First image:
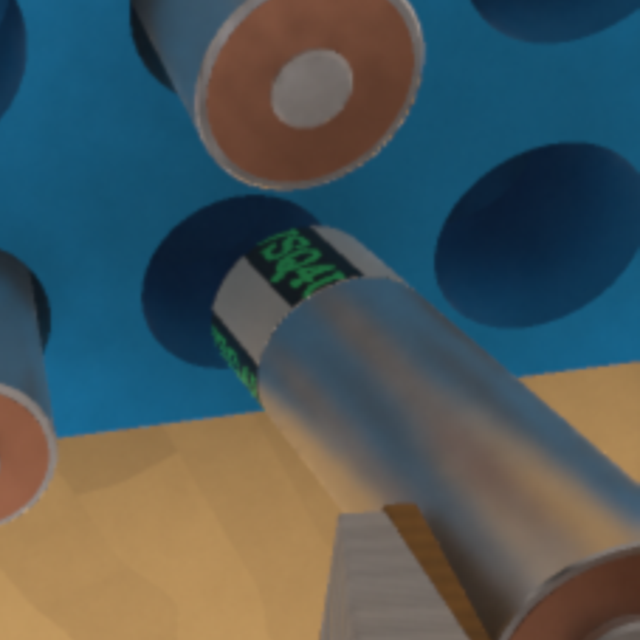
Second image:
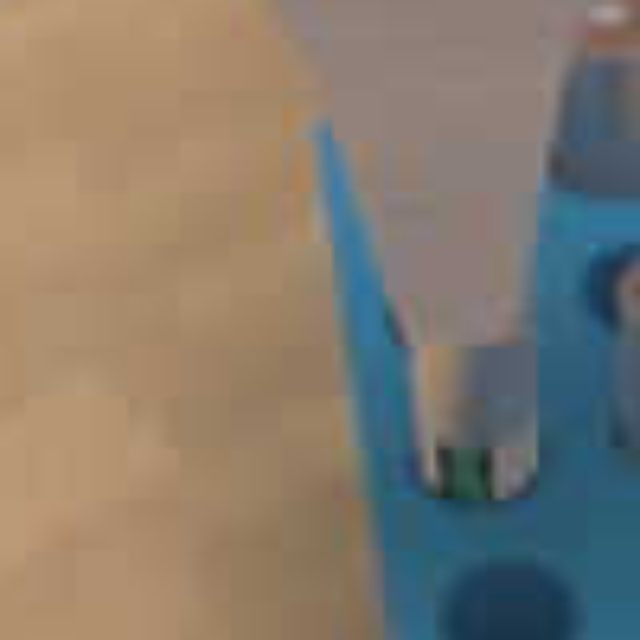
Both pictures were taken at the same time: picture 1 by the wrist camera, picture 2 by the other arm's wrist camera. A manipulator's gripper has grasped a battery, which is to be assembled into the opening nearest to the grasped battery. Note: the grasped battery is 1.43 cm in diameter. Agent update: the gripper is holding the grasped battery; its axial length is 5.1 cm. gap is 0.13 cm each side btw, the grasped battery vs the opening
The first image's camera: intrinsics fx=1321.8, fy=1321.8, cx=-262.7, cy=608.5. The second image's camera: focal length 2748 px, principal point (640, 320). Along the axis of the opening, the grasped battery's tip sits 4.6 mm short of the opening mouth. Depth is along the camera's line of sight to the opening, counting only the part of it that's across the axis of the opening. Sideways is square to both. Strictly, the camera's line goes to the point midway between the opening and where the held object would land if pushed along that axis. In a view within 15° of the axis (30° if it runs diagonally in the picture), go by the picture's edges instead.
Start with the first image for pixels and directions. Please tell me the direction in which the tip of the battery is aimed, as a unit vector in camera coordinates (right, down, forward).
[-0.04, -0.58, 0.81]
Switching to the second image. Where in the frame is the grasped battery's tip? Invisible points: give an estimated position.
(479, 455)
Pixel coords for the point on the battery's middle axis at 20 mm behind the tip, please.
(474, 360)
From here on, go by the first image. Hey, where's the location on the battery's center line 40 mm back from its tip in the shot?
(526, 551)
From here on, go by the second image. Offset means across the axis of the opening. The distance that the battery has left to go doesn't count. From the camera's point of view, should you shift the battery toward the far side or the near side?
The far side
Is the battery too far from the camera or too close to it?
Too close to the camera, by 3.8 mm.
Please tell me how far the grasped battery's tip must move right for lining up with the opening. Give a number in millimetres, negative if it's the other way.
0.0
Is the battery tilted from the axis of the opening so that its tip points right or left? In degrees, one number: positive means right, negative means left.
-1
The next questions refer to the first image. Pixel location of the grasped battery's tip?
(291, 303)
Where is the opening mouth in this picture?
(237, 285)
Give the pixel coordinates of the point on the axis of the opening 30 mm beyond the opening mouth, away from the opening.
(313, 452)
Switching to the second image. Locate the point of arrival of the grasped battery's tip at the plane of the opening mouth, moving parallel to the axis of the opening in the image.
(480, 480)
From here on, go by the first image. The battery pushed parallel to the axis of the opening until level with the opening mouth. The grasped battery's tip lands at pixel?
(280, 282)
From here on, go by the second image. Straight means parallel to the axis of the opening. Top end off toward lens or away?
toward
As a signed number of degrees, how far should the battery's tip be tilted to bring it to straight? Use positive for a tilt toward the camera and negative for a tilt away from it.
+8°
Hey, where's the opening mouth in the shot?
(479, 457)
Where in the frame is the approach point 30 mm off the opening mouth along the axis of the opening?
(467, 285)
